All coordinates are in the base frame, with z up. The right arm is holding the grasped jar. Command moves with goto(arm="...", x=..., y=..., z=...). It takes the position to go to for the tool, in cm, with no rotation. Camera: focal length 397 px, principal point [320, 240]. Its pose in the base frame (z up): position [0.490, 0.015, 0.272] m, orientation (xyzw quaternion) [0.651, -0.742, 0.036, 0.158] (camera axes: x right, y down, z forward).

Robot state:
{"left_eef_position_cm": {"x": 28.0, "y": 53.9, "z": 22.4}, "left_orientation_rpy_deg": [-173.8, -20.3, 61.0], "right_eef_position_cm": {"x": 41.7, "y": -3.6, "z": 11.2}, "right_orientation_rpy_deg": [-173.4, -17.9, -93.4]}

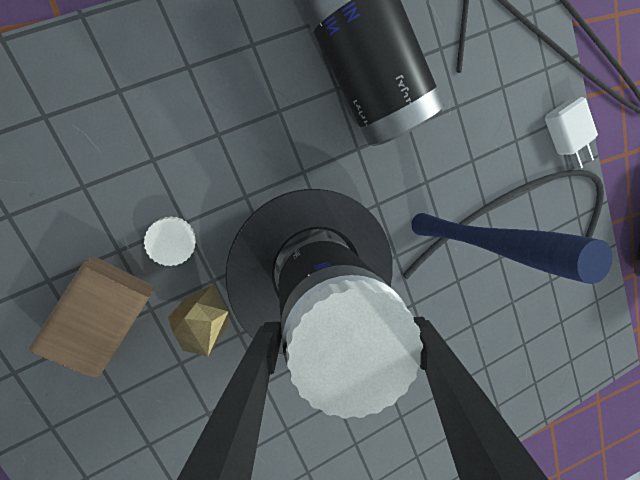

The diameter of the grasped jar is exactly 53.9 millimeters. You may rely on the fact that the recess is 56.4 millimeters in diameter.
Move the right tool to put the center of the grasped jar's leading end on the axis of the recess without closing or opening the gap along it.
goto(arm="right", x=42.0, y=-3.6, z=11.2)
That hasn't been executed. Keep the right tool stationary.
goto(arm="right", x=41.7, y=-3.6, z=11.2)
